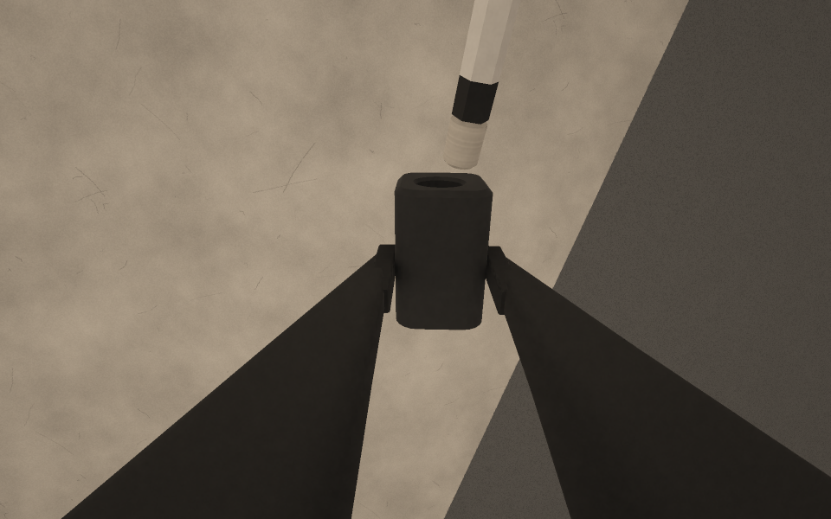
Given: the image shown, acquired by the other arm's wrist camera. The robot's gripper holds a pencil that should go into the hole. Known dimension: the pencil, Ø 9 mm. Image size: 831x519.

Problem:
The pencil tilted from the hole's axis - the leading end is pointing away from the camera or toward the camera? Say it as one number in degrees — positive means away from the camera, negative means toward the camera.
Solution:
15
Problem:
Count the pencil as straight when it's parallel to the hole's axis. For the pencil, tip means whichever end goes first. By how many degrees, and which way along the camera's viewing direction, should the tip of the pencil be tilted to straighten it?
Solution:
15° toward the camera
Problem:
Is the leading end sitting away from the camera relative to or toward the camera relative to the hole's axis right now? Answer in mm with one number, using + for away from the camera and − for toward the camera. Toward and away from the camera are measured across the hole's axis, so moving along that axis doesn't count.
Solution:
-18.8
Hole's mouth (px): [439, 181]
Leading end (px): [459, 163]
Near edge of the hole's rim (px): [438, 186]
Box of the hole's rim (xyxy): [416, 177, 463, 186]
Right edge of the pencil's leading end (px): [472, 165]
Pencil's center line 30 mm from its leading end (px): [490, 30]
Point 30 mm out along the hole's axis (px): [443, 75]
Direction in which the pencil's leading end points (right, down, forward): [-0.15, 0.77, 0.62]
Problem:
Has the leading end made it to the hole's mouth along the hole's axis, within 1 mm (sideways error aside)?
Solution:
No
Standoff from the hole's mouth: 8.7 mm
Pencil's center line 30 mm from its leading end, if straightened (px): [466, 28]
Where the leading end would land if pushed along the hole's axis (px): [457, 196]
